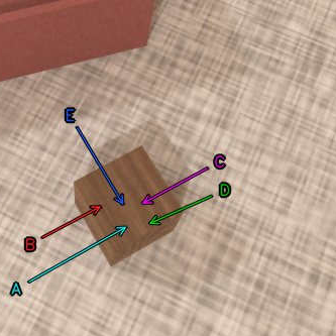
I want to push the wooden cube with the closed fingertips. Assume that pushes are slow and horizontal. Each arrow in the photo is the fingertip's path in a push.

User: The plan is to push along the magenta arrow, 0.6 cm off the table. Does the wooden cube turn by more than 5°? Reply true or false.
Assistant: false
